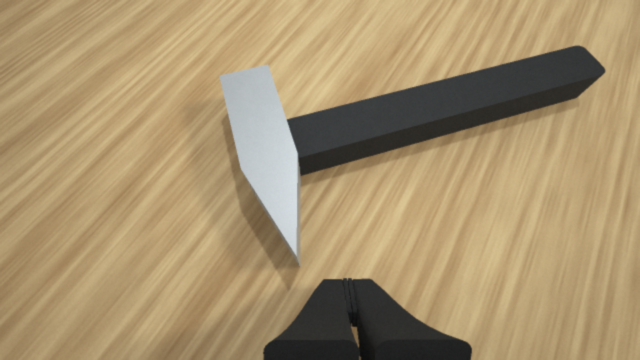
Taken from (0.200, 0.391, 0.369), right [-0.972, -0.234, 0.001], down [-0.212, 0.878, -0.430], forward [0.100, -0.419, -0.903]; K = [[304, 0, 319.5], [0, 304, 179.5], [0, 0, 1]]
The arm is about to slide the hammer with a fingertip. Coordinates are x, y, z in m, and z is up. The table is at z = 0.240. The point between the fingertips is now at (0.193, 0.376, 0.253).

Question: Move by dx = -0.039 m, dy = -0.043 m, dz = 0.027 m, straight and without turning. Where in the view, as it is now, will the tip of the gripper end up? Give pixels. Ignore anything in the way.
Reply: (494, 171)

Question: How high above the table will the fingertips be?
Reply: 0.040 m

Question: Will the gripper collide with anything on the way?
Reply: No

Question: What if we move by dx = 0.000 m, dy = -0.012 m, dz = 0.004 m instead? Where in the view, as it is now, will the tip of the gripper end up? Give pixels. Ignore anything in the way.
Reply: (354, 251)

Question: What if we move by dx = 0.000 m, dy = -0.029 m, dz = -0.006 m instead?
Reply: (359, 215)

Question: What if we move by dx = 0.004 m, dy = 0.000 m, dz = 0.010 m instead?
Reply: (337, 278)

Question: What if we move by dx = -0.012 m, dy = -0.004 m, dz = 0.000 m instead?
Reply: (382, 281)
